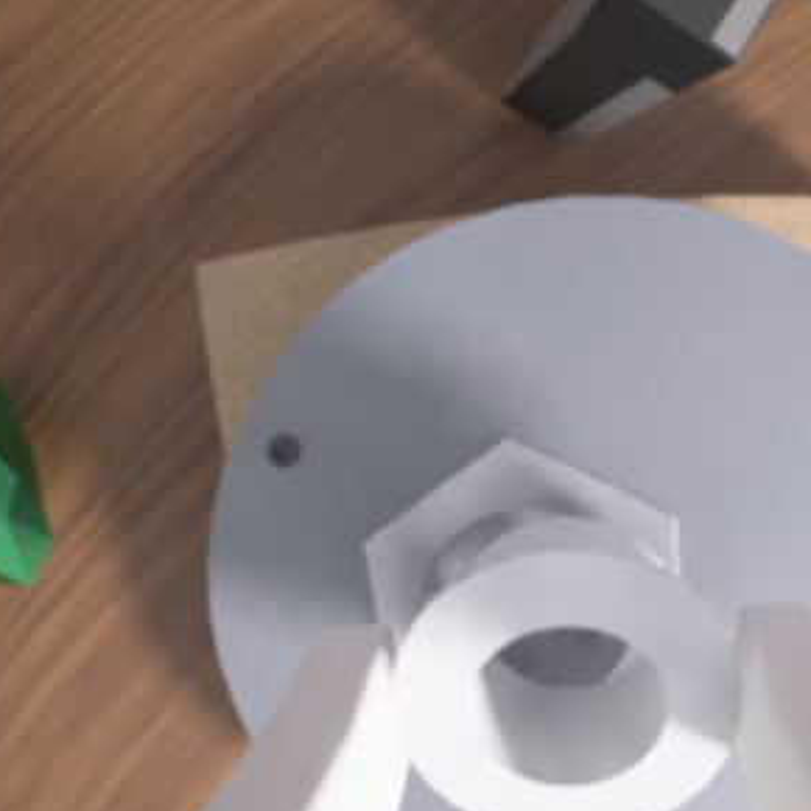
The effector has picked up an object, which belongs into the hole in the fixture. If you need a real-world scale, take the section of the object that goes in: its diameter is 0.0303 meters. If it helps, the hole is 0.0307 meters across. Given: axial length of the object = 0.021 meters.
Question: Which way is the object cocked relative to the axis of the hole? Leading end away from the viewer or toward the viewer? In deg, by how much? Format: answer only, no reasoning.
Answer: Toward, 8.3°
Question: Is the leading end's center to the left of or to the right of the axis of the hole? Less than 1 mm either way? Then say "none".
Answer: Right
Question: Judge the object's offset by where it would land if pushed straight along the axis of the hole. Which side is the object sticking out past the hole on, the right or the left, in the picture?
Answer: right
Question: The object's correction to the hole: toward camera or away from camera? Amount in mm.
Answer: Away from camera, 1.1 mm.
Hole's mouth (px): [526, 614]
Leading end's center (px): [567, 619]
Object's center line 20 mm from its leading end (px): [568, 707]
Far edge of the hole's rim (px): [522, 709]
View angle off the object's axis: 30.6°
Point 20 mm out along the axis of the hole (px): [519, 677]
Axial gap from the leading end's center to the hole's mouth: 3.9 mm
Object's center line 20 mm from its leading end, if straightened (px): [568, 685]
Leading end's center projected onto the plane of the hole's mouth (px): [567, 608]
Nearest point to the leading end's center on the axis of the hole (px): [525, 624]
